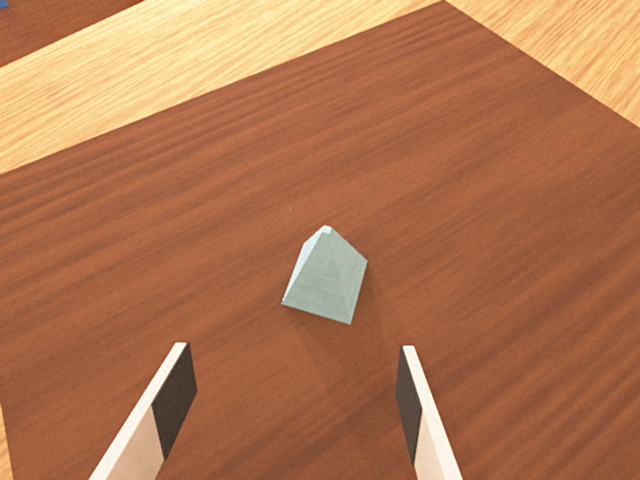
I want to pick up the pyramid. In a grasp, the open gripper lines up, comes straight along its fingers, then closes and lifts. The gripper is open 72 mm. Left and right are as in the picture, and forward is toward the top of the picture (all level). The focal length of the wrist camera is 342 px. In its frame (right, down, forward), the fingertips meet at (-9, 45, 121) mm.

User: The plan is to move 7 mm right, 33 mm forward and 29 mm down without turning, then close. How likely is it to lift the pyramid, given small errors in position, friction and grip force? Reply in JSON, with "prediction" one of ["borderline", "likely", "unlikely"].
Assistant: {"prediction": "unlikely"}
